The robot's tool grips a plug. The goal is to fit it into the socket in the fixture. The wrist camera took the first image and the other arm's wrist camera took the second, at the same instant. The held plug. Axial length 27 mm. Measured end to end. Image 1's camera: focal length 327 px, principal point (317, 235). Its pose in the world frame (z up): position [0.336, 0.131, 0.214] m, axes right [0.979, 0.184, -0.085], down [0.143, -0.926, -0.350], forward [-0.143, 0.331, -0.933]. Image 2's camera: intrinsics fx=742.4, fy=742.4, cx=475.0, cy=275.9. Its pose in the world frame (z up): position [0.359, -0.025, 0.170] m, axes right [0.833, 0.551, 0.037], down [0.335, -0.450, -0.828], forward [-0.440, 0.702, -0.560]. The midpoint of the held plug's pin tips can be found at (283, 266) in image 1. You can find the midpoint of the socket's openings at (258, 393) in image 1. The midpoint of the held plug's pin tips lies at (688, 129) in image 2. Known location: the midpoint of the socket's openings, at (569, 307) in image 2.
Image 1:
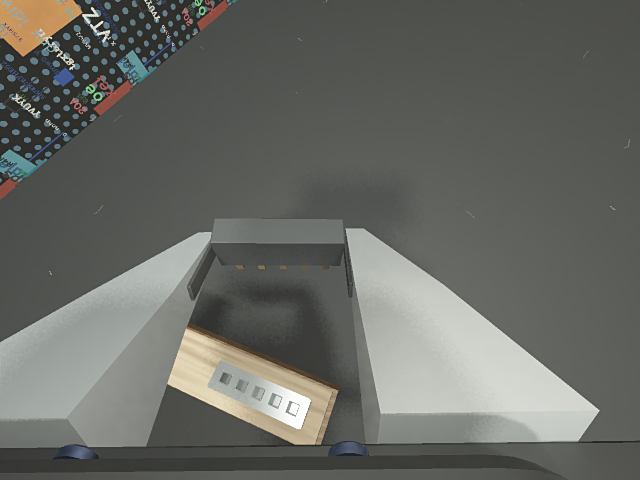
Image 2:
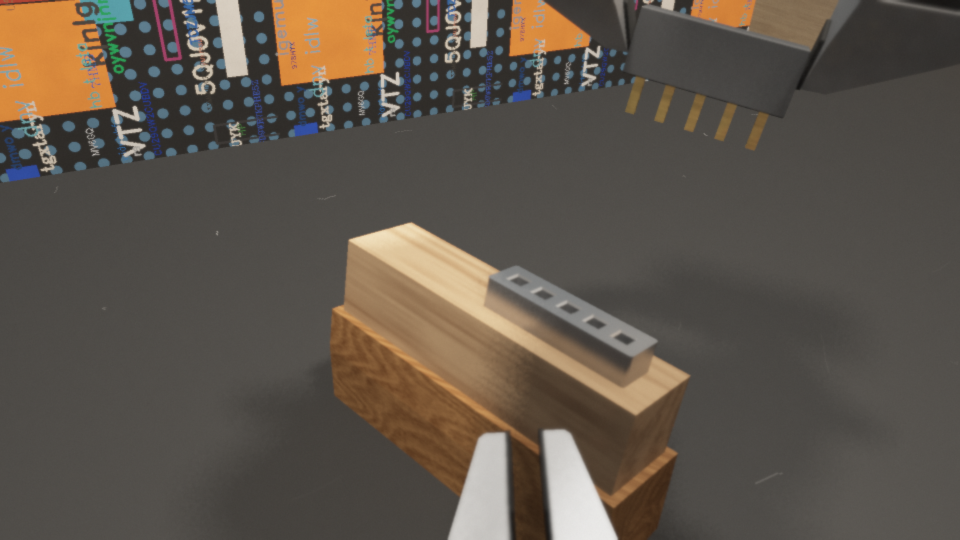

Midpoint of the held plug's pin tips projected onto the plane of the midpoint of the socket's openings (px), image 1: (293, 297)
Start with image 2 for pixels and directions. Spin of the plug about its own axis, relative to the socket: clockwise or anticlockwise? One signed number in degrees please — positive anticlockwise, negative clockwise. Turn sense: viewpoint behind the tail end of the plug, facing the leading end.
22
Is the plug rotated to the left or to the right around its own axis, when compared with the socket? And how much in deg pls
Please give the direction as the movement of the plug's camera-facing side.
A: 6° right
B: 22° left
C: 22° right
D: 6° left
C
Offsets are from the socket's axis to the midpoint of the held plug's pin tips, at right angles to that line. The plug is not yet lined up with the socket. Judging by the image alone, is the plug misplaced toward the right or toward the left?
Toward the right
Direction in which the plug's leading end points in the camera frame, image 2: [-0.21, 0.87, 0.45]
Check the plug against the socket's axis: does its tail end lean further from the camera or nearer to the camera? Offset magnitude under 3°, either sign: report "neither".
neither
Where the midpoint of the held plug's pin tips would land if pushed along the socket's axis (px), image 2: (651, 260)
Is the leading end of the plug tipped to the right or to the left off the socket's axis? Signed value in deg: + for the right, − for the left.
-4
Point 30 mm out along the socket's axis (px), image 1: (241, 388)
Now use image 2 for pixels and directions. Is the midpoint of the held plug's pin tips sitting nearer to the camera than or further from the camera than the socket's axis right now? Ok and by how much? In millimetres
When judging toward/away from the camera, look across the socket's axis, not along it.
40 mm further
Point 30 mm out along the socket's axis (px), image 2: (596, 192)
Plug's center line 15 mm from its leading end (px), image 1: (280, 247)
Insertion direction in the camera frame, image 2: [-0.14, 0.88, 0.46]
